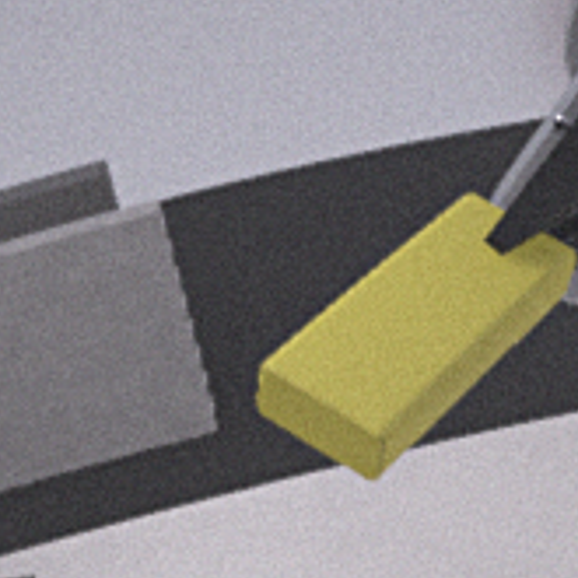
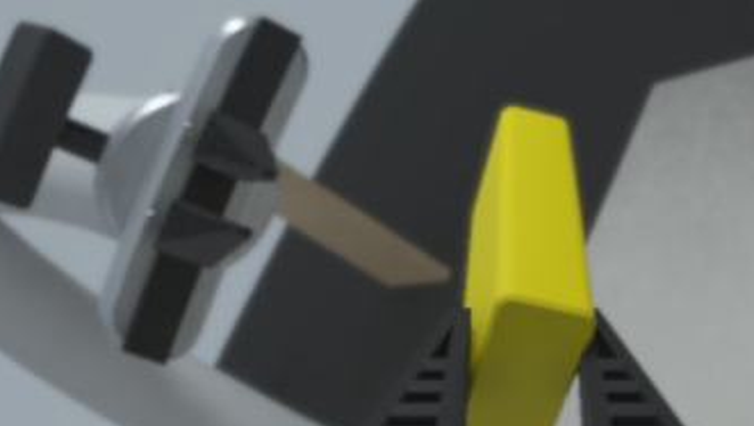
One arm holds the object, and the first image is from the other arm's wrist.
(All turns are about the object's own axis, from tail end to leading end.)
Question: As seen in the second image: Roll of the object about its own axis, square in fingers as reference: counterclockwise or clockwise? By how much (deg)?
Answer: 15 degrees clockwise
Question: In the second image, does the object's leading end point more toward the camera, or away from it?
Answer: away
